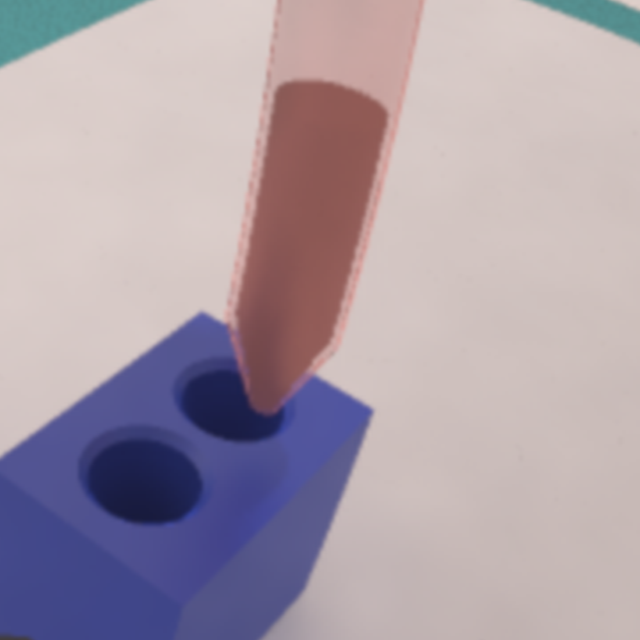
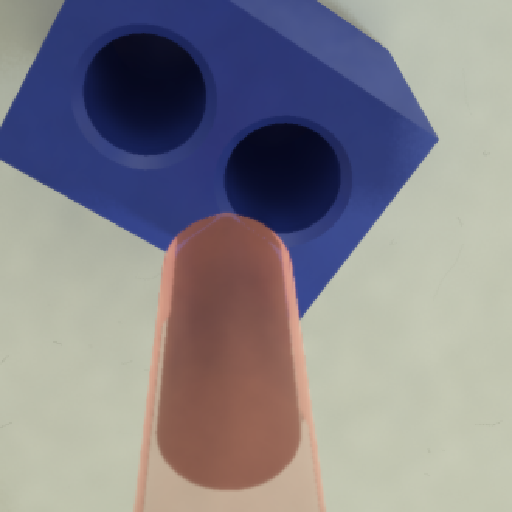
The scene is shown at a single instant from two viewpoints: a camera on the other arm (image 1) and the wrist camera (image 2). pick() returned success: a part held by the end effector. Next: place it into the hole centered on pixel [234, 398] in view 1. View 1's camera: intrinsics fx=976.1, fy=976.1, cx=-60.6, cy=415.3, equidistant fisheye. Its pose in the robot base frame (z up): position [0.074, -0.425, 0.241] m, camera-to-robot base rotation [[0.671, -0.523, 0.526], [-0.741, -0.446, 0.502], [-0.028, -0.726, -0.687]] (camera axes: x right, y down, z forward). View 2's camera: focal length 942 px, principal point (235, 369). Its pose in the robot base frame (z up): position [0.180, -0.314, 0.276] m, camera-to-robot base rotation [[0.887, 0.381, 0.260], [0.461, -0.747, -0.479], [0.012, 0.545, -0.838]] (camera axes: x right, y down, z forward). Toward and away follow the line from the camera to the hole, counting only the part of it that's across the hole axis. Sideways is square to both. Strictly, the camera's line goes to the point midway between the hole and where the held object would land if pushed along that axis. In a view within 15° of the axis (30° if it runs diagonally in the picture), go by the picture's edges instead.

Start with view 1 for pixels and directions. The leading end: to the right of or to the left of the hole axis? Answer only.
right
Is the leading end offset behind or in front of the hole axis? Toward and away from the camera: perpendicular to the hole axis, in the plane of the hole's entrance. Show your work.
View 1: leading end at (263, 404), hole at (234, 398)
View 2: leading end at (226, 226), hole at (283, 184)
Let g be the gap along the axis, d the offset away from view 1's camera, and s the offset to the right in view 1
s ≈ 6.1 mm
In view 1 it looks 0.1 mm out along the axis: 0.76 g + 0.65 d - 0.01 s = 0.1
In view 2 it looks -11.4 mm across the axis (right is positive): 0.96 d - 0.3 s = -11.4
Solving: g = 8.7 mm, d = -10.0 mm
Answer: in front
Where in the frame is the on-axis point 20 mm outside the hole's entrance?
(251, 322)
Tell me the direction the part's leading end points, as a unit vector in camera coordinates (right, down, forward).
[0.03, 0.73, 0.69]
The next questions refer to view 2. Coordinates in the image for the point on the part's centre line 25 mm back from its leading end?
(227, 289)
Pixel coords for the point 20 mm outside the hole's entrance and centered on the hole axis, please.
(289, 227)
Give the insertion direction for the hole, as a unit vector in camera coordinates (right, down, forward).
[-0.01, -0.55, 0.84]
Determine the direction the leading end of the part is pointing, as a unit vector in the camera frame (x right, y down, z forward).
[-0.01, -0.55, 0.84]
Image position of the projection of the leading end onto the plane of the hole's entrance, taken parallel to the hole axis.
(226, 207)
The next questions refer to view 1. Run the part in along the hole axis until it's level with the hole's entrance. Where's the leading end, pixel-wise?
(255, 436)
